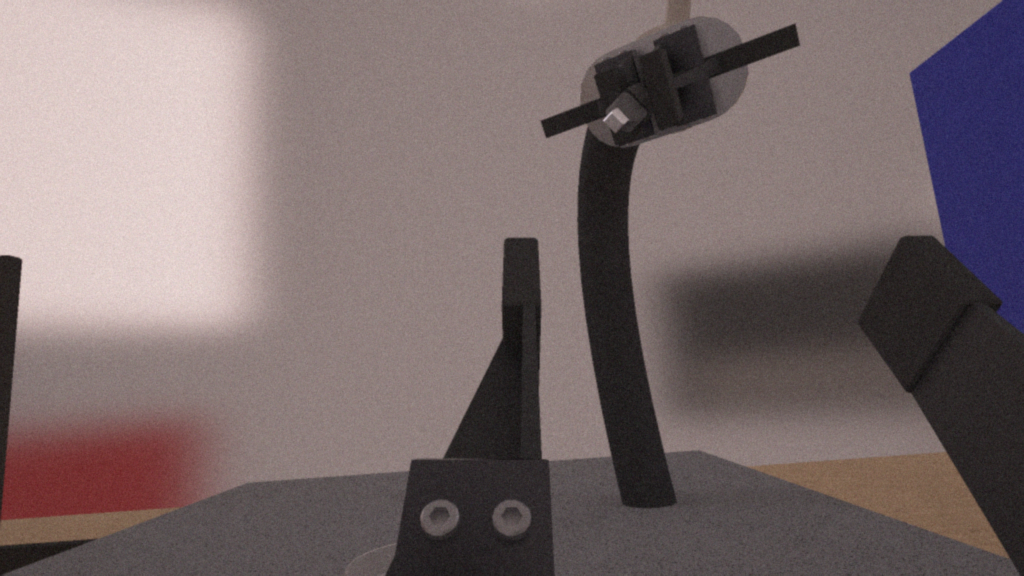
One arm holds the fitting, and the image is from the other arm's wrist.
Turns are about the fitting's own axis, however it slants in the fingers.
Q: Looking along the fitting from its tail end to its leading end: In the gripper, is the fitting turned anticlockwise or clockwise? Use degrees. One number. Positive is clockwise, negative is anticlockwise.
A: 27.3
